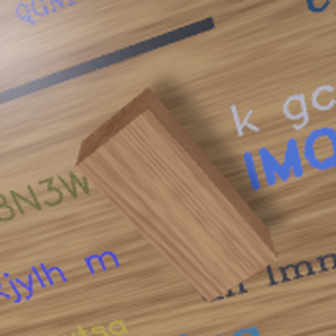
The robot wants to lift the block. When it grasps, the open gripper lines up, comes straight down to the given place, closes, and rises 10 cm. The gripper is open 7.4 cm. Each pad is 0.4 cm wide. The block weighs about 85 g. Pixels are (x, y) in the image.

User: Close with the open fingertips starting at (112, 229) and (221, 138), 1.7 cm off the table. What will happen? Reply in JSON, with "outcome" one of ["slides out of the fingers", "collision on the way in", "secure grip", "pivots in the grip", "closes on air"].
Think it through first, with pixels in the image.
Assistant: Way in: clear.
The fingers overlap it by 1.3 cm from their tips.
Width at the pads: 4.4 cm
Once gripped, the pads press on it head-on.
Weight: about 85 g
Center of mass: (180, 200), 1.3 cm horizontally from the middle of where it's gripped
The pads can hold that.
Answer: {"outcome": "secure grip"}
